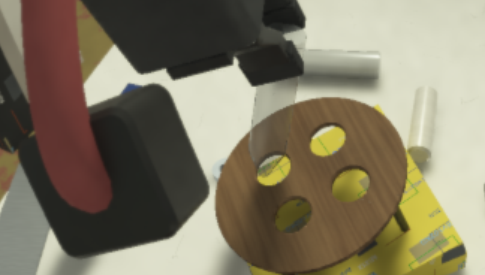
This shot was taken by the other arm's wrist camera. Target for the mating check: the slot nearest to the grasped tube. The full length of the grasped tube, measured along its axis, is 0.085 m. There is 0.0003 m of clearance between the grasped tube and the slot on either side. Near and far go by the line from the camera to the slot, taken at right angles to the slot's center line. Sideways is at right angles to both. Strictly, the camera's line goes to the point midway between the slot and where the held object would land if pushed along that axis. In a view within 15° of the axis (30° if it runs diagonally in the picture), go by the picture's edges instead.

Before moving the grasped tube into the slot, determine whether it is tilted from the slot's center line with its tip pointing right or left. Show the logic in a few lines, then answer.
Tip at (263, 174)
50 mm back along its center line: (275, 96)
If it were straight, that would be at (220, 117)
The difference has a component of 56.5 px right
At about 2.15 px/mm, that's 56.5 / 2.15 = 26.3 mm
Its rear end leans asin(26.3 / 50) = 32° that way, so its tip points left
Answer: Left
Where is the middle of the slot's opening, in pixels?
(272, 168)
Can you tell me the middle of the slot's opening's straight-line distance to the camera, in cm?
34.4 cm
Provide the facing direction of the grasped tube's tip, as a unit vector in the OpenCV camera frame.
[-0.23, 0.78, 0.58]
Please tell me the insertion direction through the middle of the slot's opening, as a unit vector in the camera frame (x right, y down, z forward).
[0.25, 0.59, 0.77]
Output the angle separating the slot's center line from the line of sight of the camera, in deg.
41
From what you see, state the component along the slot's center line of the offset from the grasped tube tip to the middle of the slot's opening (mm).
1.4
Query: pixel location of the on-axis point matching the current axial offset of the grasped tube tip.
(271, 166)
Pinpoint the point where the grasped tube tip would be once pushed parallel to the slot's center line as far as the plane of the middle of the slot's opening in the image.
(264, 175)
